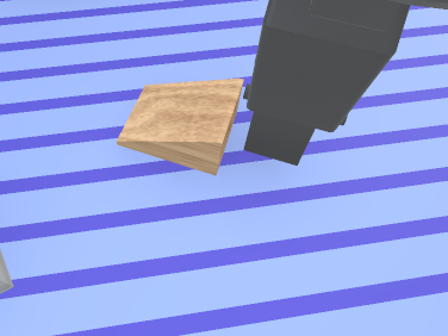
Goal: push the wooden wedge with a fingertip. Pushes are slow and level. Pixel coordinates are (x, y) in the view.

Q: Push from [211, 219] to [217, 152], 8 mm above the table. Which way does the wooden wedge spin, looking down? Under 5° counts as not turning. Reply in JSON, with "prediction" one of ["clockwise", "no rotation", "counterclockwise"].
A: {"prediction": "counterclockwise"}
